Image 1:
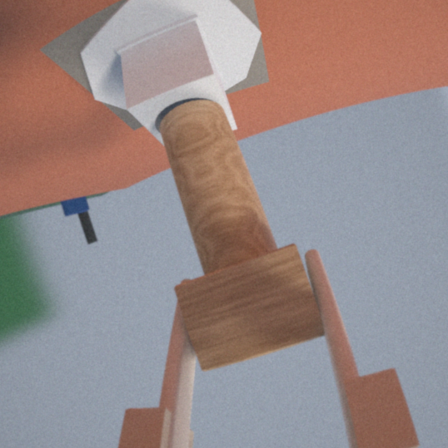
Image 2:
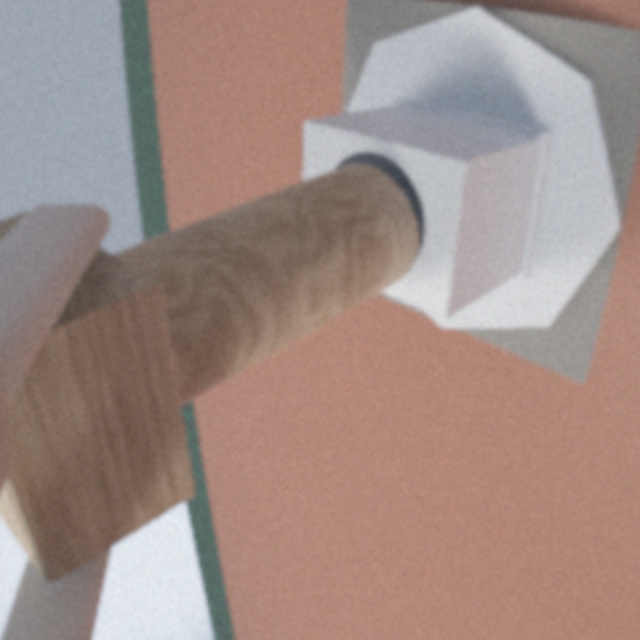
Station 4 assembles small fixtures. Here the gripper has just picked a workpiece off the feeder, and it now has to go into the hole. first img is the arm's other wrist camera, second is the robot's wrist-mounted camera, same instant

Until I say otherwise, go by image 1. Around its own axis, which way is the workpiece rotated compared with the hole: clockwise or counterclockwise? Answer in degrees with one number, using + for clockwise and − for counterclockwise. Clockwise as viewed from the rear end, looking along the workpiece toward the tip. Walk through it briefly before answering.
Across its tip, its midline runs from x=164, y=133 to x=220, y=108
Matched to the hole, that would run from x=164, y=133 to x=220, y=108
So it's rolled about 0°
=> 0

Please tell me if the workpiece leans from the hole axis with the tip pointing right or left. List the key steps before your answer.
Tip at x=191, y=120
50 mm back along its center line: x=216, y=190
If it were straight, that would be at x=210, y=192
The difference has a component of 6.3 px right
At about 1.81 px/mm, that's 6.3 / 1.81 = 3.5 mm
Its rear end leans asin(3.5 / 50) = 4° that way, so its tip points left
=> Left

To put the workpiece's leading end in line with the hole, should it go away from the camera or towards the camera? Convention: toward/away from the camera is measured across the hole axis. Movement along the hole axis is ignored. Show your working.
Image 1: tip at x=191, y=120, hole at x=188, y=119
Image 2: tip at x=369, y=224, hole at x=372, y=215
Let g be the gap along the axis, d the offset away from image 1's camera, and s the offset to the right in image 1
s ≈ 1.9 mm
In image 1 it looks 1.4 mm out along the axis: 0.82 g + 0.57 d = 1.4
In image 2 it looks 2.5 mm across the axis (down is positive): -0.67 d + 0.74 s = 2.5
Solving: g = 2.8 mm, d = -1.6 mm
=> Away
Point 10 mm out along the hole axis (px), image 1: x=191, y=131
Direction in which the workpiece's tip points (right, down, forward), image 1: [-0.32, -0.94, 0.10]
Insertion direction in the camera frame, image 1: [-0.25, -0.96, 0.09]
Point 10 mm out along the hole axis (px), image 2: x=352, y=222
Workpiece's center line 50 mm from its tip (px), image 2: x=251, y=279
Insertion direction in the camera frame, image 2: [0.70, -0.29, 0.65]
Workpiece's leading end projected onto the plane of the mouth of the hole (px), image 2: x=374, y=222
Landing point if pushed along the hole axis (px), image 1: x=191, y=117

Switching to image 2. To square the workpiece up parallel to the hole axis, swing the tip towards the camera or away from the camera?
Away

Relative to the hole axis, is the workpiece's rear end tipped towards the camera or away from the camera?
Away
